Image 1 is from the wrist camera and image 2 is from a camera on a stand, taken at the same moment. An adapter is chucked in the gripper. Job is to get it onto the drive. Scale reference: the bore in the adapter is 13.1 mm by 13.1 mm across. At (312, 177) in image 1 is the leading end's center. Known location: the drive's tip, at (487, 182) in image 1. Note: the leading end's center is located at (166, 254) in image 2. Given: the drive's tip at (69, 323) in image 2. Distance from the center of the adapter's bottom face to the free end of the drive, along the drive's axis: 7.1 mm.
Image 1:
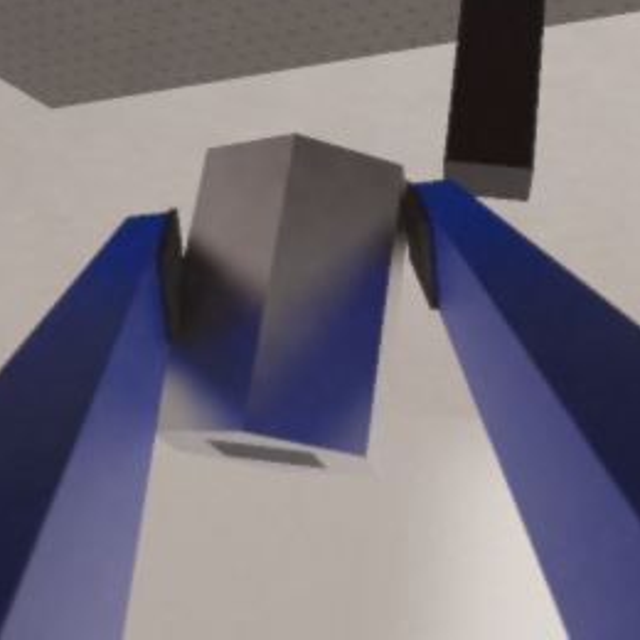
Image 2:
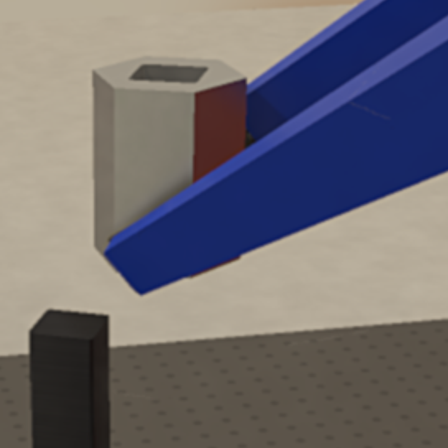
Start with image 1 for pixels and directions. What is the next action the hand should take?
Shift the adapter 24.1 mm right and 11.2 mm farther from the camera. Then guide it straight on.
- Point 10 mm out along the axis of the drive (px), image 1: (481, 247)
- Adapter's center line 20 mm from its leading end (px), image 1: (288, 324)
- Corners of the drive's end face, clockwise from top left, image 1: (442, 160), (534, 169), (528, 202), (443, 193)
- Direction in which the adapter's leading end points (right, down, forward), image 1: [0.13, -0.89, 0.44]
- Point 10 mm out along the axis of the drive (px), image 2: (68, 274)
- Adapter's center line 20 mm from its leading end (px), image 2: (167, 155)
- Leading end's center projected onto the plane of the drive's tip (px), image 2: (166, 287)
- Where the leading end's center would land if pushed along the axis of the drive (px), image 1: (320, 129)
